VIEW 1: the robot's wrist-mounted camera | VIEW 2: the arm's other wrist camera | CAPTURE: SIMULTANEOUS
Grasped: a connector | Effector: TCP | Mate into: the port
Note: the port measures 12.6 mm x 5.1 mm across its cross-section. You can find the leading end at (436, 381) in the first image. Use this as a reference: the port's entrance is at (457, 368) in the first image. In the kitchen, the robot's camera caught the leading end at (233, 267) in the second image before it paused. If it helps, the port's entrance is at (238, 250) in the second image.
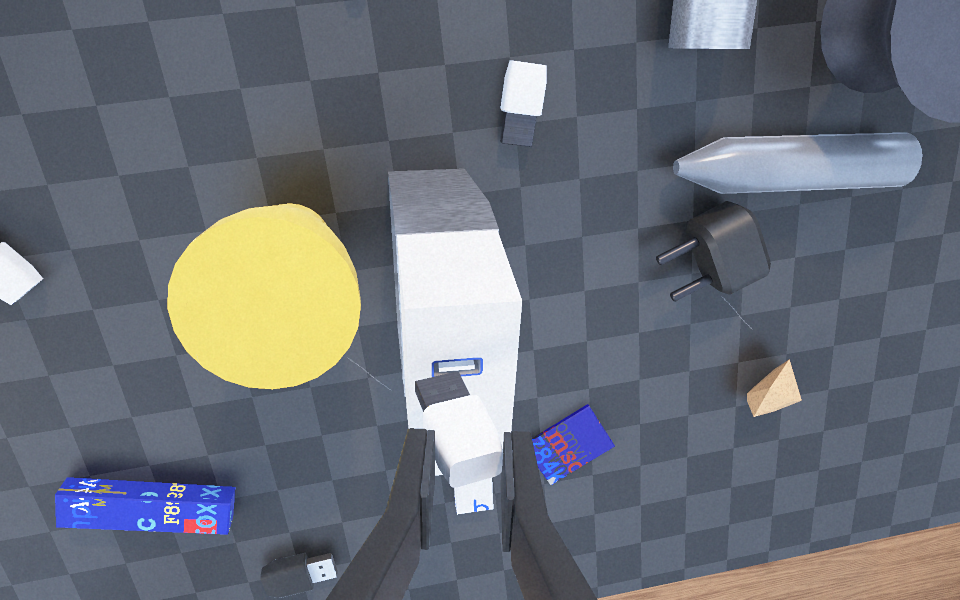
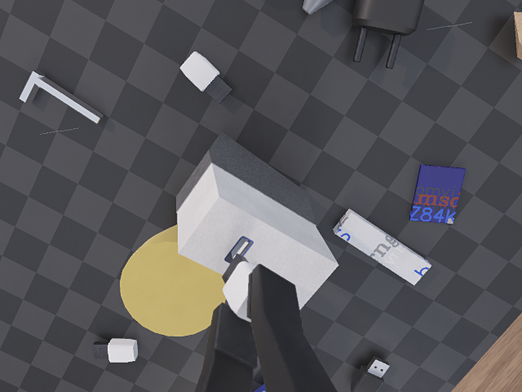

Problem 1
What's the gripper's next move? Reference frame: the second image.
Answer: Tilt the connector's tail end 9° left and 8° away from the camera, pivoting on its leading end. Move the connector 3.7 mm right and 4.7 mm towards the camera. Then slide it straight in.

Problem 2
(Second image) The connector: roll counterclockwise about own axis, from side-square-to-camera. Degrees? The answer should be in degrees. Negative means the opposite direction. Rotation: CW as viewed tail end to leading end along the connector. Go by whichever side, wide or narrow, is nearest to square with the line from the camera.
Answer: 30
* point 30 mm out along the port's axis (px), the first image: (473, 454)
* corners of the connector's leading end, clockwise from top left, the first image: (414, 380), (458, 370), (458, 382), (415, 392)
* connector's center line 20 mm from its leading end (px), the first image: (462, 436)
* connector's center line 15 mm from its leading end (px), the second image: (243, 283)
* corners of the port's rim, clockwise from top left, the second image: (242, 237), (252, 242), (235, 264), (225, 259)
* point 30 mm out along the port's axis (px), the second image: (250, 297)
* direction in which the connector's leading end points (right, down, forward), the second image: [-0.31, -0.27, 0.91]
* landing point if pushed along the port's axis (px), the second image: (232, 262)
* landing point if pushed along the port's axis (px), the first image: (435, 372)
